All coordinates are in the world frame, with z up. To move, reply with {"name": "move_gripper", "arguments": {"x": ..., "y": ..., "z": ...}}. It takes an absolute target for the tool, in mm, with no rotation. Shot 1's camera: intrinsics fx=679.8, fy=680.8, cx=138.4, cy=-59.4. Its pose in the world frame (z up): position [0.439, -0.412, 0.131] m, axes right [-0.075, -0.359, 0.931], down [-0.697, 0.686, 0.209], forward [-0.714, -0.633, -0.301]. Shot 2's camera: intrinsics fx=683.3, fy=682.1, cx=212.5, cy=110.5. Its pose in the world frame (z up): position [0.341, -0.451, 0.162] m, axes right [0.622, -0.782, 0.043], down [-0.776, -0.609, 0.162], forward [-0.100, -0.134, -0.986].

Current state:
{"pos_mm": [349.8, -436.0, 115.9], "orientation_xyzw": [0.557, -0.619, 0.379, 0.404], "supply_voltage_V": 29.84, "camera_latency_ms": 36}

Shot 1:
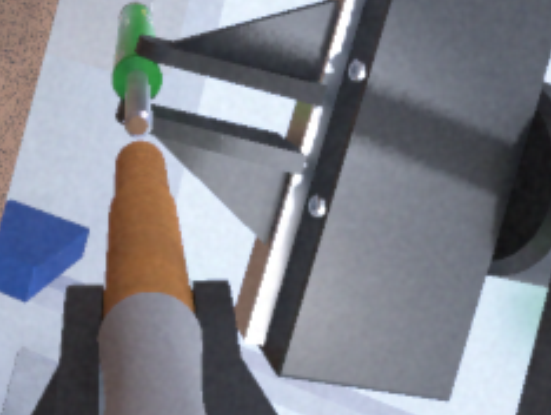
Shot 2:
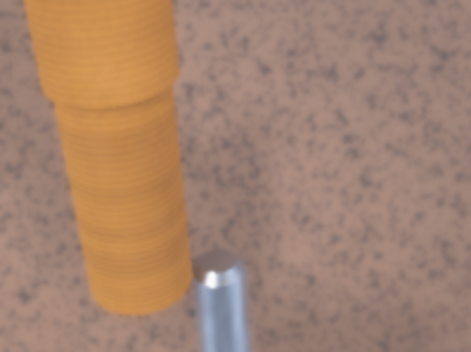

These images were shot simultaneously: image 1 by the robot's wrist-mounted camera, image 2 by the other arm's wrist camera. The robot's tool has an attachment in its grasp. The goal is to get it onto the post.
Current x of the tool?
349.8

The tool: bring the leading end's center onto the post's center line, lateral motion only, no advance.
{"name": "move_gripper", "arguments": {"x": 355.2, "y": -440.8, "z": 114.1}}
